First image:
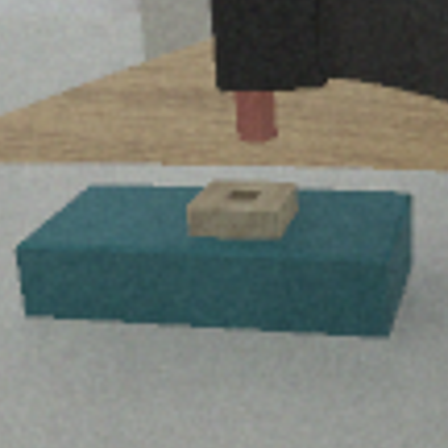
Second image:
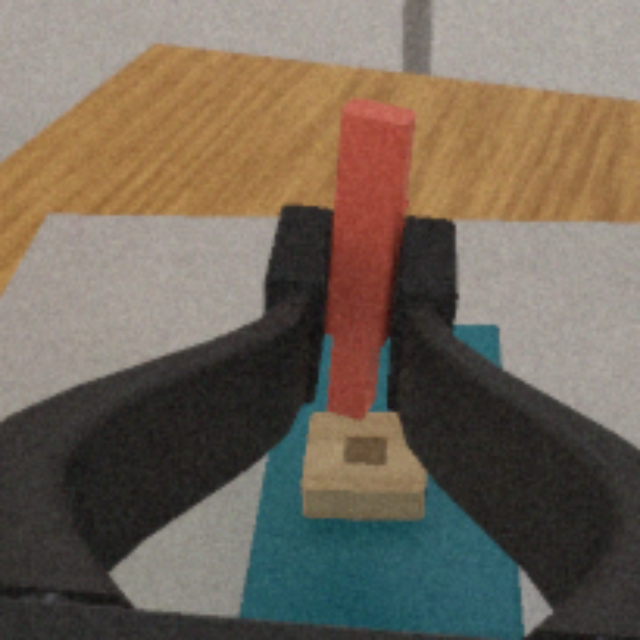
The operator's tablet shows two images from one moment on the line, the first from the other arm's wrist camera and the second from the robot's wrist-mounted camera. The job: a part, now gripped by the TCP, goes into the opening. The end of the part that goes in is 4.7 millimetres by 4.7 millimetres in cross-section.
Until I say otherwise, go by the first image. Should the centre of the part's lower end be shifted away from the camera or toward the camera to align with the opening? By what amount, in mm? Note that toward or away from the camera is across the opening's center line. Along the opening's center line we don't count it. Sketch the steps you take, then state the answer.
The first image: tip at (257,139), opening at (242,195)
The second image: tip at (350,406), opening at (365,449)
Let g be the gap along the axis, d the offset away from the first image's camera, and s the offset to the right in the first image
s ≈ 3.1 mm
In the first image it looks 8.9 mm out along the axis: 0.95 g + 0.31 d = 8.9
In the second image it looks -1.7 mm across the axis (right is positive): 0.98 d + 0.21 s = -1.7
Solving: g = 10.2 mm, d = -2.4 mm
=> Away, 2.4 mm
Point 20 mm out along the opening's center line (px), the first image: (234,79)
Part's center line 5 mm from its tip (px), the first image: (255,109)
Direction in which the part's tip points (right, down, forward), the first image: [0.09, 0.94, 0.34]
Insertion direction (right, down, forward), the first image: [0.09, 0.90, 0.43]
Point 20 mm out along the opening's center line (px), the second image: (363,324)
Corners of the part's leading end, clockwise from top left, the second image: (339,391), (375,400), (362,422), (326,411)
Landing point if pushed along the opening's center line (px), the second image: (352,468)
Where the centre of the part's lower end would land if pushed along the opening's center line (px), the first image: (261,198)
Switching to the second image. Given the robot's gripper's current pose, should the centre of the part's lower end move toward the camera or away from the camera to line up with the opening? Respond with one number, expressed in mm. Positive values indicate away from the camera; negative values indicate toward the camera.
+3.6
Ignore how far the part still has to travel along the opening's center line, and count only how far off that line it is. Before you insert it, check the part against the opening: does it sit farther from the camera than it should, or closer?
Closer
